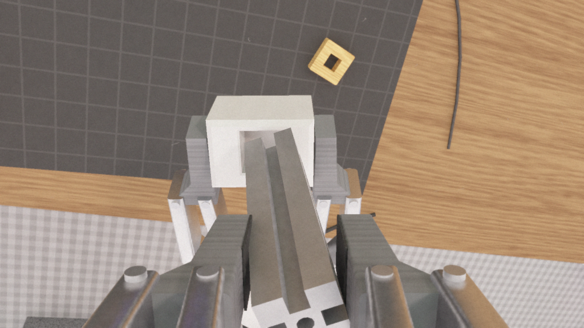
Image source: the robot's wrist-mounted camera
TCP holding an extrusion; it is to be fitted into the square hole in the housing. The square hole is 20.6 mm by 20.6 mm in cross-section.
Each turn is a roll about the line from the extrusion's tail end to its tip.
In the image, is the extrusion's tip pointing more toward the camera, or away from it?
Away

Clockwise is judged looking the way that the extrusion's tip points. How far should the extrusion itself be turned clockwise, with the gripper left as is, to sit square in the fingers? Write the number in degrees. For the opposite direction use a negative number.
+16.8

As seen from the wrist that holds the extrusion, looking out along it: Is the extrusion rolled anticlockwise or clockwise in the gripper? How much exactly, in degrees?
Anticlockwise, 16.8°
